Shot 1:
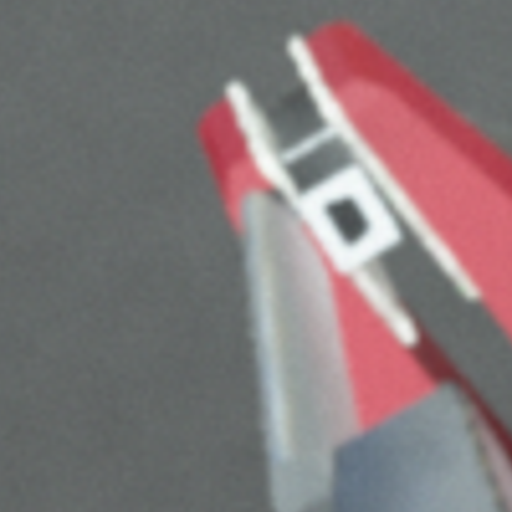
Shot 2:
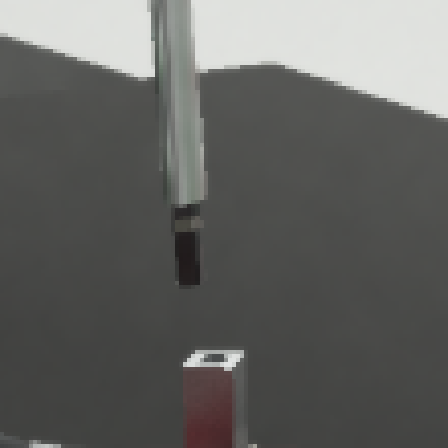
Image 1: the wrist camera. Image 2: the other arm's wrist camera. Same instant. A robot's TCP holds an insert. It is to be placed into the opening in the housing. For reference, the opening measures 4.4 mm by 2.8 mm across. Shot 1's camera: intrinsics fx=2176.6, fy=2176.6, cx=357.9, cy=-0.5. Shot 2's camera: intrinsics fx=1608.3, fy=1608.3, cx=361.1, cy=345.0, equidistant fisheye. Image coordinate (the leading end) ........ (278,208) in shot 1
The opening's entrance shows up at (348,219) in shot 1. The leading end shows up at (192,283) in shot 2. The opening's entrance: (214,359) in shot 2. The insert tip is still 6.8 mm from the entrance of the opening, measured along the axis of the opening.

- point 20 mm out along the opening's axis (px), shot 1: (389,314)
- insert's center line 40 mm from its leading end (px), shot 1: (319,456)
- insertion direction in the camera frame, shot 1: [-0.14, -0.22, 0.96]
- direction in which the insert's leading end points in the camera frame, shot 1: [-0.09, -0.25, 0.96]
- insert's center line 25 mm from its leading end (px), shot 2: (174,49)
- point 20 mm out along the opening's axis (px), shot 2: (210,167)
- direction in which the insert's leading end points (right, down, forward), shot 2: [0.06, 0.97, 0.21]
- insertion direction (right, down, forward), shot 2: [0.01, 0.97, 0.22]
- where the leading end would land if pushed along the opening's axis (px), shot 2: (194,345)
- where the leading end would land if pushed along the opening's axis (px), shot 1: (269,179)
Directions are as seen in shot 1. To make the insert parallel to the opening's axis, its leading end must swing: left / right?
left
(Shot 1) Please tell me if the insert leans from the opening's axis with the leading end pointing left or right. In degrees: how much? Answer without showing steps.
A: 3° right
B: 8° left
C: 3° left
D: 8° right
A
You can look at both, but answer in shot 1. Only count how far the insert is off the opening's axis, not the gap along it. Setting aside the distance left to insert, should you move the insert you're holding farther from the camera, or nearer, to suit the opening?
Farther
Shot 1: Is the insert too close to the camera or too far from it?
Too close
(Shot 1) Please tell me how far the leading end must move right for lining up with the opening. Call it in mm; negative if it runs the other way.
5
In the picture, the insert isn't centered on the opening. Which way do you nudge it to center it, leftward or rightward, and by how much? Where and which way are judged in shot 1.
Rightward, 5 mm
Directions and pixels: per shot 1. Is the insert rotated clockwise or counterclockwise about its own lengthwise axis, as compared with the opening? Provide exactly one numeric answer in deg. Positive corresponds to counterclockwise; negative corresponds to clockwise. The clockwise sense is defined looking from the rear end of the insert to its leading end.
0
